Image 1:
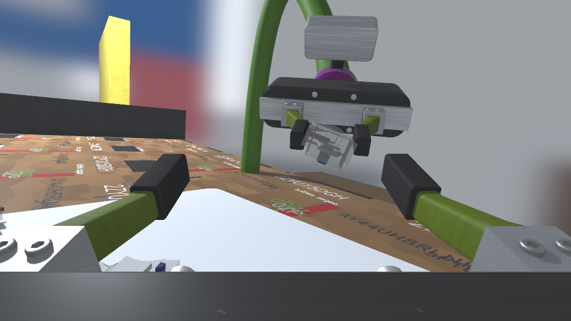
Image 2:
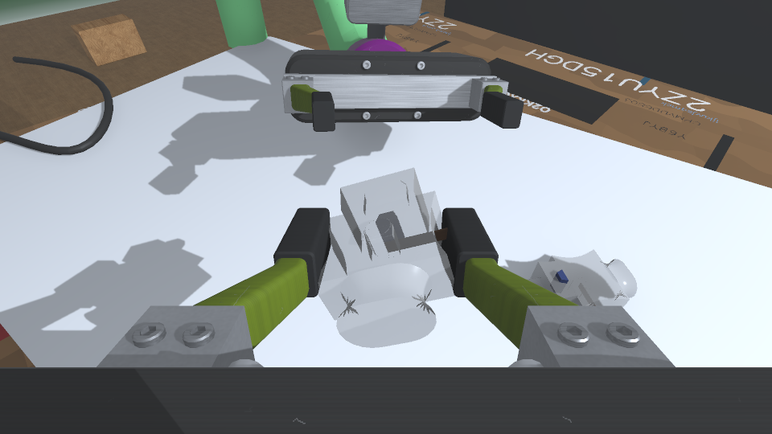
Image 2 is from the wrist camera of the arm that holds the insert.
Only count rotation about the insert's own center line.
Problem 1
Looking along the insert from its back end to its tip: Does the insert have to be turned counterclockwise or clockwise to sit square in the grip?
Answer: clockwise

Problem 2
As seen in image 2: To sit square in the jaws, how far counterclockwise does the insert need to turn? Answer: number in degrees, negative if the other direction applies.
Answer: -18

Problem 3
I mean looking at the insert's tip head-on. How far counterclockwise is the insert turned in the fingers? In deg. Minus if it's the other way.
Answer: -18
